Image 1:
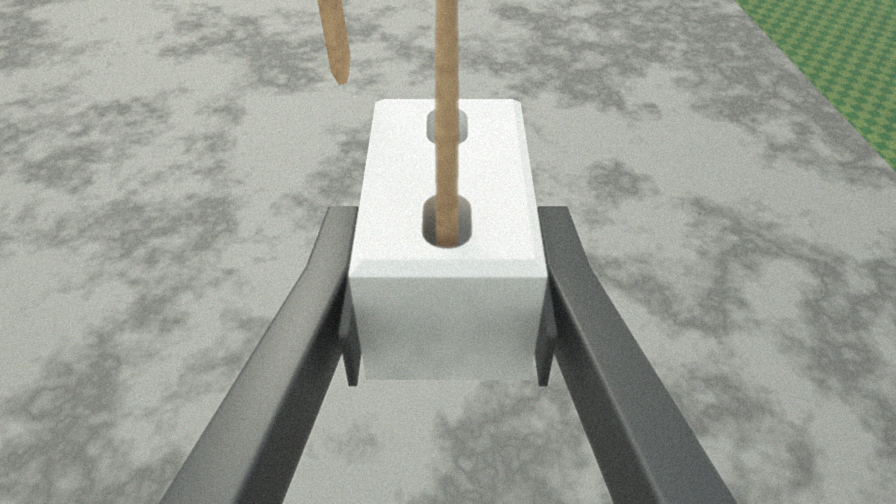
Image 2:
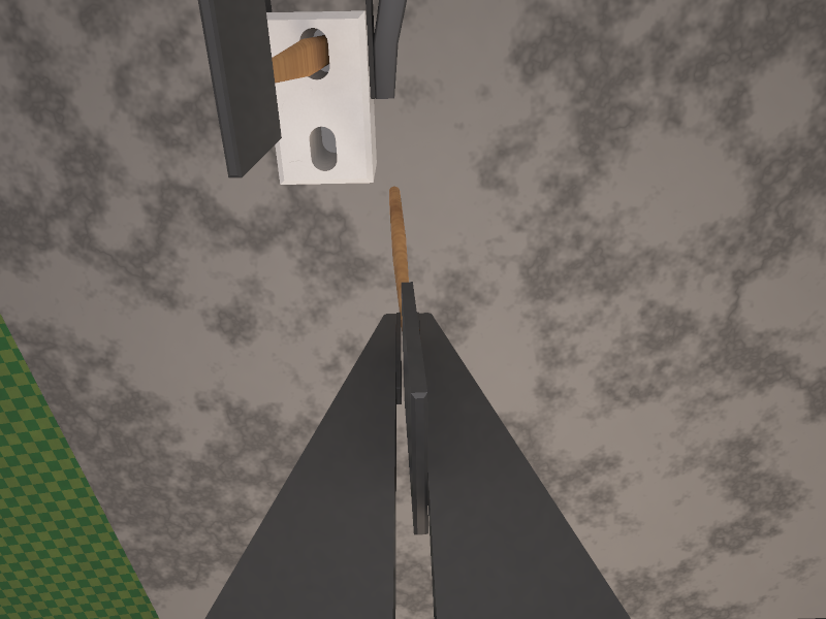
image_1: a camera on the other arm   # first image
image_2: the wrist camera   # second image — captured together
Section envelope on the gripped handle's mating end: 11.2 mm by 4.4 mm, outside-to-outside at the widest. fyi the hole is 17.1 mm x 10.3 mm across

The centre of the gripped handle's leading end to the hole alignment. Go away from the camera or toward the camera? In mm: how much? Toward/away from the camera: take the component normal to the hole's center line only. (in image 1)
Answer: Toward, 21.9 mm

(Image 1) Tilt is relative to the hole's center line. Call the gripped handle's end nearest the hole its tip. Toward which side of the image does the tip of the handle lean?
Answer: Right
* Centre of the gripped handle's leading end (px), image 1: [343, 77]
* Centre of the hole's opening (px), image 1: [447, 125]
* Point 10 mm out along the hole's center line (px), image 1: [447, 88]
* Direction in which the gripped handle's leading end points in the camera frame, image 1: [0.04, 0.70, 0.71]
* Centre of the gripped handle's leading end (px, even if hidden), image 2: [394, 197]
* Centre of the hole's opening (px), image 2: [323, 149]
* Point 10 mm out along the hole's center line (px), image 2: [320, 154]
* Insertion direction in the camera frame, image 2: [-0.02, -0.46, 0.89]
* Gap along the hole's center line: 1.9 mm
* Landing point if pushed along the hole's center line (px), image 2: [394, 196]
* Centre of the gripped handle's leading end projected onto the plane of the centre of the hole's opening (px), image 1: [344, 84]
